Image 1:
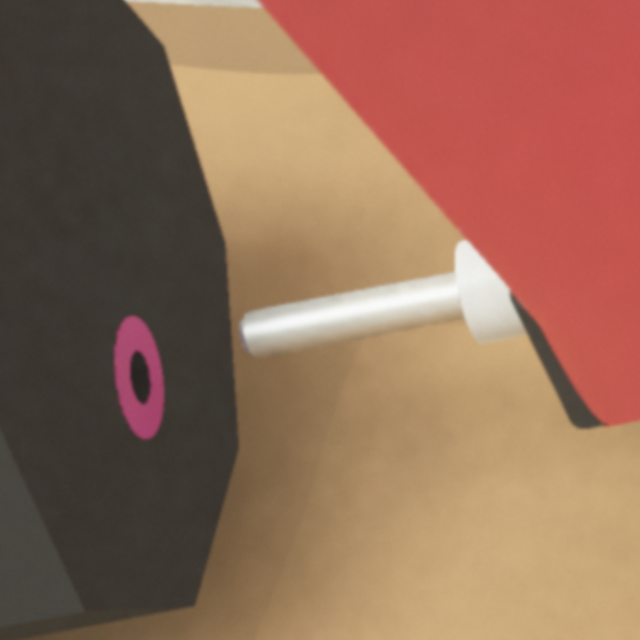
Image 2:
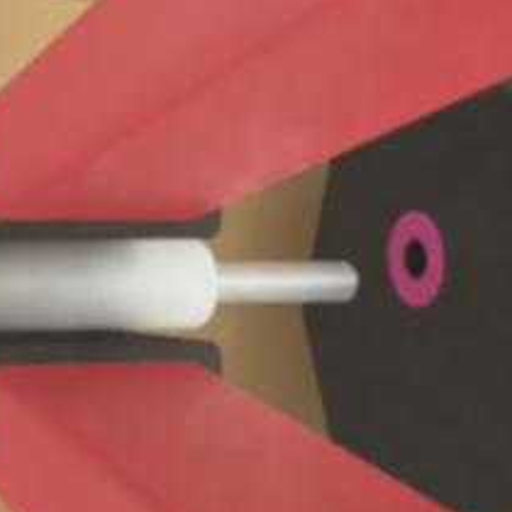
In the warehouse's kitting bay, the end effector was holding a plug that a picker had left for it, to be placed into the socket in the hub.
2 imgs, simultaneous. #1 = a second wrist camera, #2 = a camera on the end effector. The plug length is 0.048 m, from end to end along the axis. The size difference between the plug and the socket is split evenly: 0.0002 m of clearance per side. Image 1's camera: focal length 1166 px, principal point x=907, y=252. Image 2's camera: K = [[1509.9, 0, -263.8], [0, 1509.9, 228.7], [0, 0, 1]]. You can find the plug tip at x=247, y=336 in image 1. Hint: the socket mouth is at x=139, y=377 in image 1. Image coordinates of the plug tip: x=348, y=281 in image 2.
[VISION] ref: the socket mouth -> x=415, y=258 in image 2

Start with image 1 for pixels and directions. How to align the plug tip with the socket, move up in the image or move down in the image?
down
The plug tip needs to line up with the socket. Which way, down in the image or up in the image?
down
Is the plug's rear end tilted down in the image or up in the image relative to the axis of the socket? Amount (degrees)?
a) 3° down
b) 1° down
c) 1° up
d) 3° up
d
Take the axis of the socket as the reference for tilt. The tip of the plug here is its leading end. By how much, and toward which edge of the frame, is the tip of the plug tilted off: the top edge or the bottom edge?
3° toward the bottom edge
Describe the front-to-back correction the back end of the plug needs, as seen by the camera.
Leaning away from the camera
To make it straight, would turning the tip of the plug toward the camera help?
Yes
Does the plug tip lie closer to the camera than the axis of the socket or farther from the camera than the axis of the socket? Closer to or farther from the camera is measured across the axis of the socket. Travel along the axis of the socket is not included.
farther
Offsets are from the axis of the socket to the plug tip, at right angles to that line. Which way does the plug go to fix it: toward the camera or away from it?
Toward the camera, 1 mm.
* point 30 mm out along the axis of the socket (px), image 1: x=531, y=322
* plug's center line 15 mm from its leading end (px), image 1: x=435, y=300
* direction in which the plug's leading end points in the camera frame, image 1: [-0.97, 0.19, -0.14]
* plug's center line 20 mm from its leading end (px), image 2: x=174, y=283
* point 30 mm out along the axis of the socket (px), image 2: x=137, y=267
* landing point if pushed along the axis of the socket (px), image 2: x=420, y=279
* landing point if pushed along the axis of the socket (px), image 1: x=139, y=351
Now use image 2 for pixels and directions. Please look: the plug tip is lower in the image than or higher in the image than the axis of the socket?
lower
